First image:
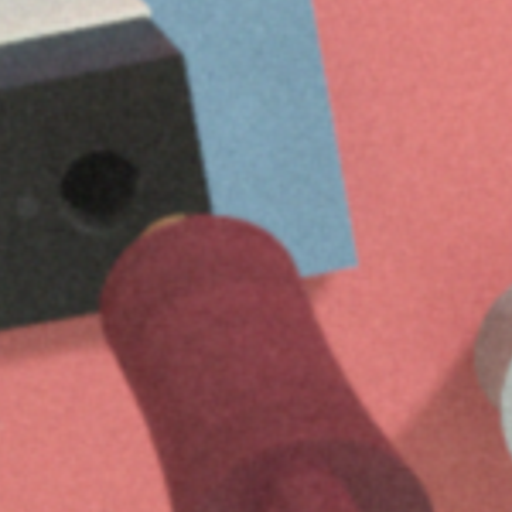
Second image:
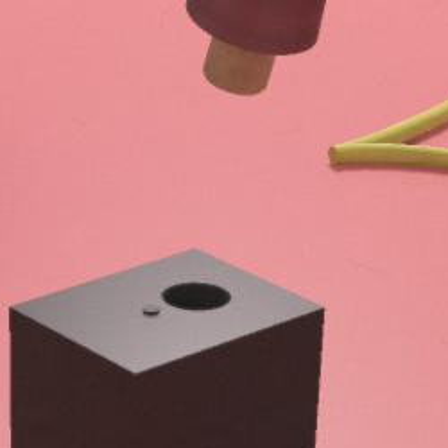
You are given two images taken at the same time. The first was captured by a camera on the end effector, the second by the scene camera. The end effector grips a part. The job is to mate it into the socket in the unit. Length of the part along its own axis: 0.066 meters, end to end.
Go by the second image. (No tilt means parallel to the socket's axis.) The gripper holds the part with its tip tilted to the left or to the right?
The tip is tilted to the left.
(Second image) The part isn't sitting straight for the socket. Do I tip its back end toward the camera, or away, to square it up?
Away
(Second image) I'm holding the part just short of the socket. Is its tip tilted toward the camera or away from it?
Away from the camera.
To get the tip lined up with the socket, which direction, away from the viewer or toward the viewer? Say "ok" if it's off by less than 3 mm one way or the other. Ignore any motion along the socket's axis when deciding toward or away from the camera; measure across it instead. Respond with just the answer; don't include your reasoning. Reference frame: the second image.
ok
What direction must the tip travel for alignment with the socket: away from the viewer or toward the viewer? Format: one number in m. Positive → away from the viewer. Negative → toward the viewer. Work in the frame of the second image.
-0.002
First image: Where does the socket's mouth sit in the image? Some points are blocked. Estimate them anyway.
[101, 191]
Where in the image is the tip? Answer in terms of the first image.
[179, 256]
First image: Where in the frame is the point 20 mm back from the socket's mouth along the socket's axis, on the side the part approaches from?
[120, 242]
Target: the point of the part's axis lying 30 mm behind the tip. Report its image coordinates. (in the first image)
[286, 496]
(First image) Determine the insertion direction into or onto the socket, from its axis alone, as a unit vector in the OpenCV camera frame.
[0.06, -0.13, 0.99]
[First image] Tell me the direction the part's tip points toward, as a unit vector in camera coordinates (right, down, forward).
[-0.05, -0.38, 0.92]
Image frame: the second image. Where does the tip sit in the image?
[234, 78]
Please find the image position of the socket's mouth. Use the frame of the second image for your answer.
[196, 296]
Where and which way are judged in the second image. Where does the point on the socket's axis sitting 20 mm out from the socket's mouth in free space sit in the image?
[202, 130]
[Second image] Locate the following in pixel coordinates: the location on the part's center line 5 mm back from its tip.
[246, 38]
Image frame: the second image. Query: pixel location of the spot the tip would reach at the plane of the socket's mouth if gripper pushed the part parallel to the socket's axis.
[225, 289]
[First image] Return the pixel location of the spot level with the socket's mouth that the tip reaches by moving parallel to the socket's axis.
[145, 189]
